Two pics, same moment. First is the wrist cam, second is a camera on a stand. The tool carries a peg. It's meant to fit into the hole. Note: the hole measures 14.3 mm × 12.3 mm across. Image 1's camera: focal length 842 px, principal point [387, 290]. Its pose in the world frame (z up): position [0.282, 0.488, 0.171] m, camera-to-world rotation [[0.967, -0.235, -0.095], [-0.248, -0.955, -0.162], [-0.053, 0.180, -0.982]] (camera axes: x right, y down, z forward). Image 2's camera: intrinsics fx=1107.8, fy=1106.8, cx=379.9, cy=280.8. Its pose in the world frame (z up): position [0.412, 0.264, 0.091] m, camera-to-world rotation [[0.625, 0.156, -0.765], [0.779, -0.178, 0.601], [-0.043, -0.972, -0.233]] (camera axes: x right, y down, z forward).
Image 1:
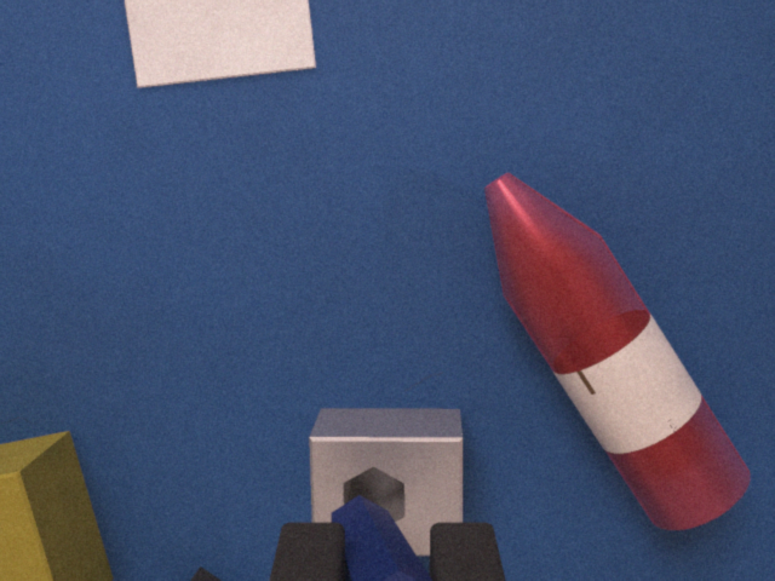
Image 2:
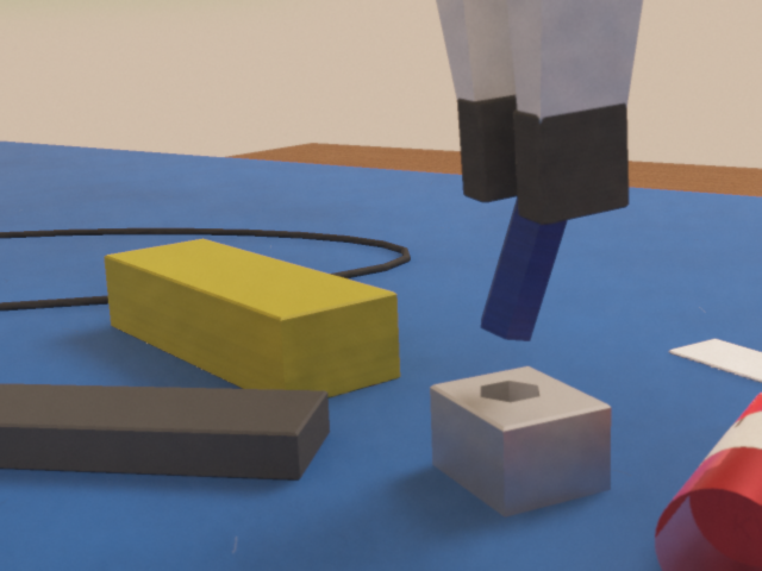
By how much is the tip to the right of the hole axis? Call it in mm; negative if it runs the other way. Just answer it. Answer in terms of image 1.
-2
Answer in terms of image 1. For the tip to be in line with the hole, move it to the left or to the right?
right
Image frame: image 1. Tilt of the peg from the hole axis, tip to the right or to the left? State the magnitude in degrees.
left, 8°
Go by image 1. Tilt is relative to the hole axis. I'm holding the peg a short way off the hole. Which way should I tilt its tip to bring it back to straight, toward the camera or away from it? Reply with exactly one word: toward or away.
toward
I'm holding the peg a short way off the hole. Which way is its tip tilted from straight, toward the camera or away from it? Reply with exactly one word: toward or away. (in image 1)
away
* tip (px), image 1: [359, 528]
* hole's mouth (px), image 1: [374, 500]
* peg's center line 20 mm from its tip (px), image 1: [372, 556]
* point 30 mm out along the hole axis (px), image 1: [361, 576]
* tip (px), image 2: [505, 330]
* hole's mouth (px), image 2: [509, 391]
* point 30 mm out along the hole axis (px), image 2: [507, 252]
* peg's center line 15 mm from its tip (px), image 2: [525, 263]
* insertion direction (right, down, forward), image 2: [0.04, 0.97, 0.23]
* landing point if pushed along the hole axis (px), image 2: [506, 388]
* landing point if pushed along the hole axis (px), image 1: [365, 498]
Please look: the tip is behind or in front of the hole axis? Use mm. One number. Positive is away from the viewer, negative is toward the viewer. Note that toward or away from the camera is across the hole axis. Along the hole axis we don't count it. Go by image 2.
2
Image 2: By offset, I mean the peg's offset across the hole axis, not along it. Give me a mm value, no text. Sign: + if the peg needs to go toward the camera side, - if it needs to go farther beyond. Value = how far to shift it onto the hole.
2
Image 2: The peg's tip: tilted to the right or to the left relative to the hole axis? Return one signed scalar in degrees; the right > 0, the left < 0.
-17
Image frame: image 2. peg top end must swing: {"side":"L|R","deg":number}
{"side":"L","deg":17}
